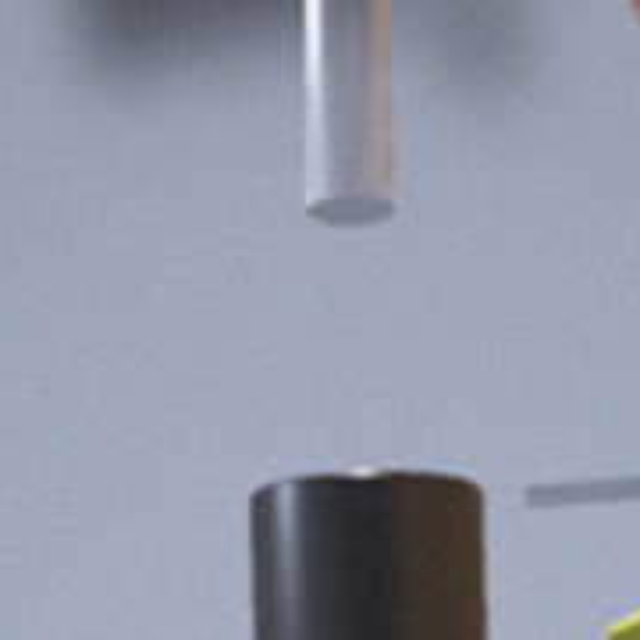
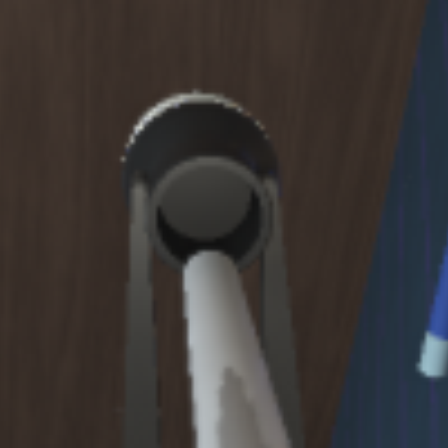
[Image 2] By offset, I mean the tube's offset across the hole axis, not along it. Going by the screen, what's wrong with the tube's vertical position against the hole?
It's low
